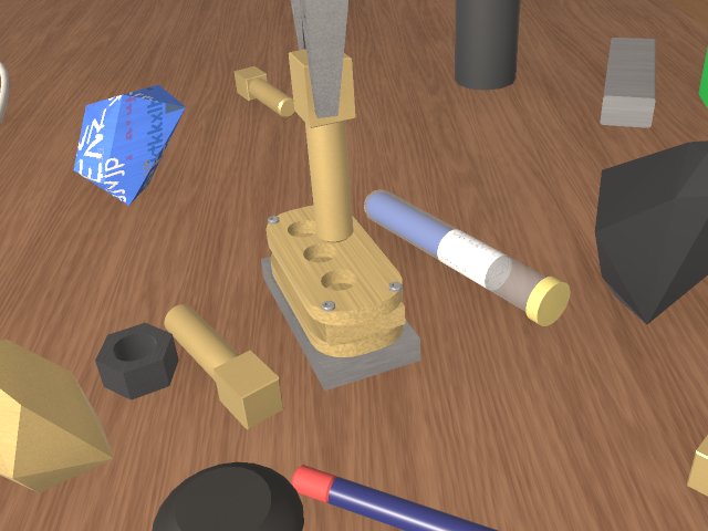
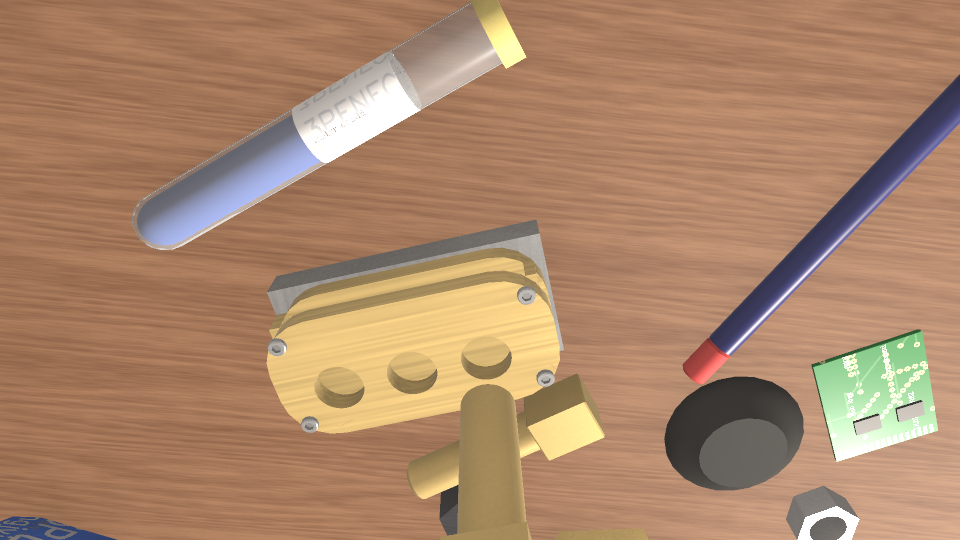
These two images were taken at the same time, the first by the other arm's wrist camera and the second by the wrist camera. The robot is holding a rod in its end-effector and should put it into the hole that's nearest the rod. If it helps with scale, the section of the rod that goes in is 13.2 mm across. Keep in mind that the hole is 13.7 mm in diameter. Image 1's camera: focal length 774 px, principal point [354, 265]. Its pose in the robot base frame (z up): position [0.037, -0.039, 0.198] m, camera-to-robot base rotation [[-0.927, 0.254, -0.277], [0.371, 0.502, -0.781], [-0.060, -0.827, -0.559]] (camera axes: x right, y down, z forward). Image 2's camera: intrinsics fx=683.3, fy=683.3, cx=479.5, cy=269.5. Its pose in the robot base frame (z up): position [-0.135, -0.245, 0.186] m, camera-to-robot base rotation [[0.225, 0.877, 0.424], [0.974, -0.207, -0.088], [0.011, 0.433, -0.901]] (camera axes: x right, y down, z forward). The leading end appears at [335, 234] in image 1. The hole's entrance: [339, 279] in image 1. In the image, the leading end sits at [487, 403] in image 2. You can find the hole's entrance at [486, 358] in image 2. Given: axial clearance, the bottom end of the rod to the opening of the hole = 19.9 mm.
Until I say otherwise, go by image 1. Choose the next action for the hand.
It's lined up and straight, so guide it straight in.
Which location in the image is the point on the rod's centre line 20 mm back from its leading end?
[330, 185]
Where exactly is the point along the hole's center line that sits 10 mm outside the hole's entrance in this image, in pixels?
[337, 257]
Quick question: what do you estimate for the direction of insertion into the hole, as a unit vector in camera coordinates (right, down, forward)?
[0.06, 0.83, 0.56]
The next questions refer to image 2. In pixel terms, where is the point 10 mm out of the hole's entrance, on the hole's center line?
[487, 380]
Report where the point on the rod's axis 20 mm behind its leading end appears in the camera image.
[489, 460]
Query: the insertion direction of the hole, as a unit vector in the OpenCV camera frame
[-0.01, -0.43, 0.90]
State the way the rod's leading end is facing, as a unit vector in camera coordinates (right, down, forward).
[-0.01, -0.43, 0.90]
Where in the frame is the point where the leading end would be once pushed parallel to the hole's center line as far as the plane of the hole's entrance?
[486, 358]
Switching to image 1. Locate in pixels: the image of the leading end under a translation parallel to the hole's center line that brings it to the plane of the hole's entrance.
[339, 279]
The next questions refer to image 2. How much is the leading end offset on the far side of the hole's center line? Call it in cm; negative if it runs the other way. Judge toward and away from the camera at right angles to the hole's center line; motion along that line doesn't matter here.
0.0
